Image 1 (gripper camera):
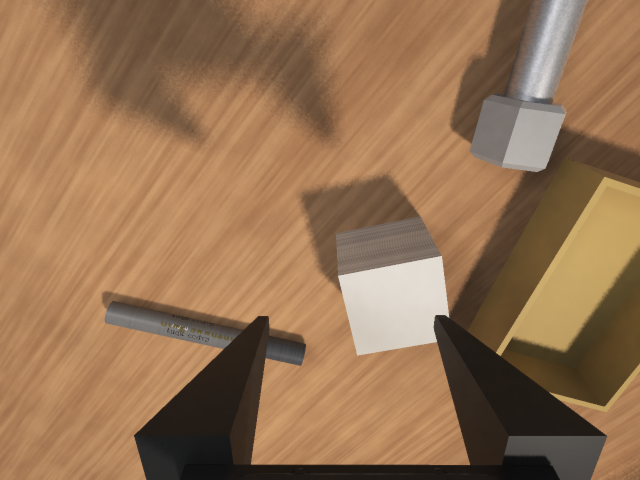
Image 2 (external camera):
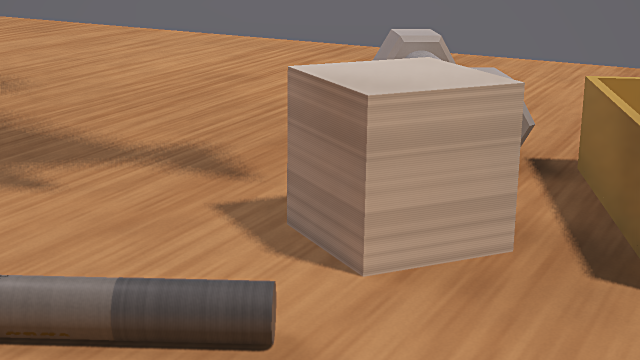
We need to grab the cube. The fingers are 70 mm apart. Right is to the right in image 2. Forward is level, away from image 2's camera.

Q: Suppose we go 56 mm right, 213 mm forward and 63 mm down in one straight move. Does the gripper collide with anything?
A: No.
